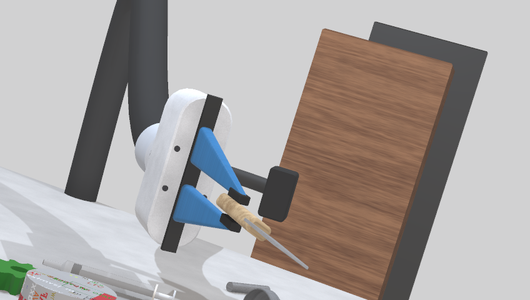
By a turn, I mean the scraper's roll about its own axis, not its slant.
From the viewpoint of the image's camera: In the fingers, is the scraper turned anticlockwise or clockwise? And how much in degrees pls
Clockwise, 21 degrees
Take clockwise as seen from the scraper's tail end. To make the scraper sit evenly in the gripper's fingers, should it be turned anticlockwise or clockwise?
Clockwise
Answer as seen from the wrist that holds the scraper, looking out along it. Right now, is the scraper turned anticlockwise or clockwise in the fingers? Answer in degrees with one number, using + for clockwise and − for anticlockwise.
-21
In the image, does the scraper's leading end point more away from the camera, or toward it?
Toward
